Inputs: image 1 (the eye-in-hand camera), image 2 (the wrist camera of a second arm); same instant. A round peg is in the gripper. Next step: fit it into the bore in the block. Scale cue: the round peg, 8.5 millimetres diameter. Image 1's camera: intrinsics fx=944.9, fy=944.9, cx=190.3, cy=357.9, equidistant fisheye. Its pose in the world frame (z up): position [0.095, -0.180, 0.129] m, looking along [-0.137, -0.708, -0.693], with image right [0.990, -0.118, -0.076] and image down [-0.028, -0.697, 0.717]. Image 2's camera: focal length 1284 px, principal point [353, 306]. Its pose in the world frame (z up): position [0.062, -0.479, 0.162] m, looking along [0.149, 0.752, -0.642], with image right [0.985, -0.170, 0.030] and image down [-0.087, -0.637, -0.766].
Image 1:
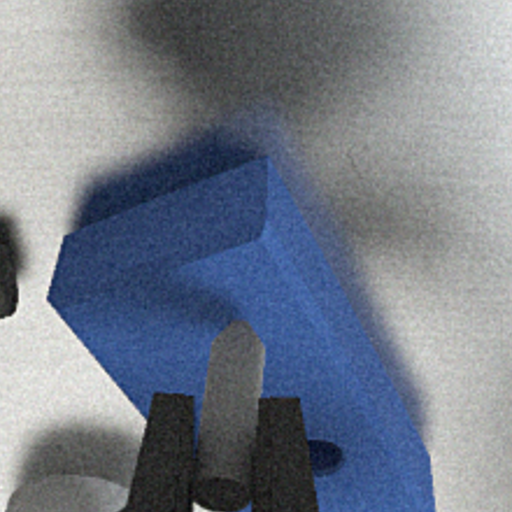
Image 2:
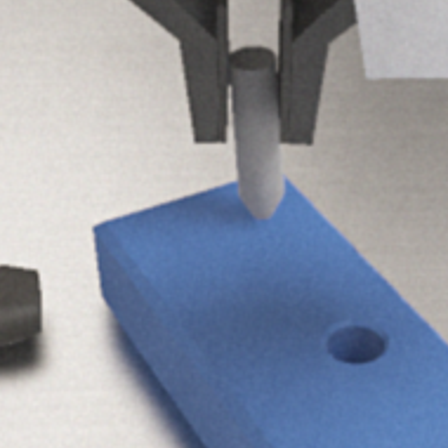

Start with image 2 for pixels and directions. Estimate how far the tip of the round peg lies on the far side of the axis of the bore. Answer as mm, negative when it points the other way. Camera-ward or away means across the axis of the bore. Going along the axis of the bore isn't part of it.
34
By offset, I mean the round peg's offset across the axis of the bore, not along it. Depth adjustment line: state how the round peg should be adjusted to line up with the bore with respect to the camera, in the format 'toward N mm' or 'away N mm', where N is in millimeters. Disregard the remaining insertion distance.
toward 34 mm
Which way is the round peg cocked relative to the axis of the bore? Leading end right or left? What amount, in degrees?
Right, 2°
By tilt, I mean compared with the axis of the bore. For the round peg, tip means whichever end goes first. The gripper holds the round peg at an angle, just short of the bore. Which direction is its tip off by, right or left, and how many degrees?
Right, 2 degrees
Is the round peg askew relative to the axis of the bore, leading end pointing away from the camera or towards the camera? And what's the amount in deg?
Away, 1°
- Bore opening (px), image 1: [316, 458]
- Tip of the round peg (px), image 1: [240, 327]
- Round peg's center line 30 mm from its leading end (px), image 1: [222, 477]
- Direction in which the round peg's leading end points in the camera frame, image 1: [0.12, -0.72, 0.68]
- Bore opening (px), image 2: [355, 341]
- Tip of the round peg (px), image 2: [262, 214]
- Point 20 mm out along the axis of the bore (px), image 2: [359, 246]
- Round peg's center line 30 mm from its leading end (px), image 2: [253, 73]
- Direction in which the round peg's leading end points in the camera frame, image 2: [0.01, 0.76, 0.65]
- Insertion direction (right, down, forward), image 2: [-0.03, 0.77, 0.64]
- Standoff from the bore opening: 1 mm
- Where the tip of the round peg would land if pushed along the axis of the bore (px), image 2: [263, 220]
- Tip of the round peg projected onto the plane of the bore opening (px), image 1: [240, 321]
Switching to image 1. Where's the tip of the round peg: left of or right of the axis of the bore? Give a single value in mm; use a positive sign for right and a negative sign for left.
-13
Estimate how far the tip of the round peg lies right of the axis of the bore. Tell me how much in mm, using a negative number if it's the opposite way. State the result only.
-13
